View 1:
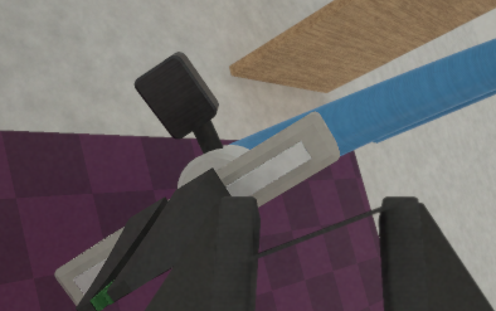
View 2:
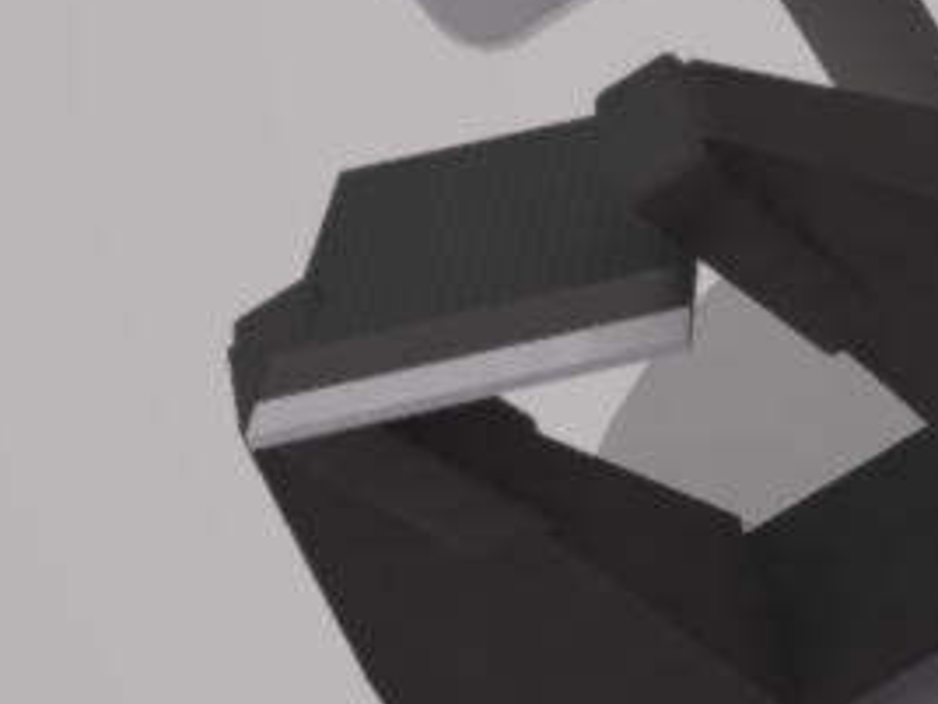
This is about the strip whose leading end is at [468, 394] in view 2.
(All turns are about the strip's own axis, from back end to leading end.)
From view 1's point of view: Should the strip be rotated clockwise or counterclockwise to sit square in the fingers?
Clockwise

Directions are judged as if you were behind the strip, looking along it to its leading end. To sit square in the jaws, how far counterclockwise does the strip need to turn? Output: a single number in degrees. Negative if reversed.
-21

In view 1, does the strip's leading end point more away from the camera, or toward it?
Away

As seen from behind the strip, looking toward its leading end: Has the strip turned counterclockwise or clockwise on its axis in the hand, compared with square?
Counterclockwise
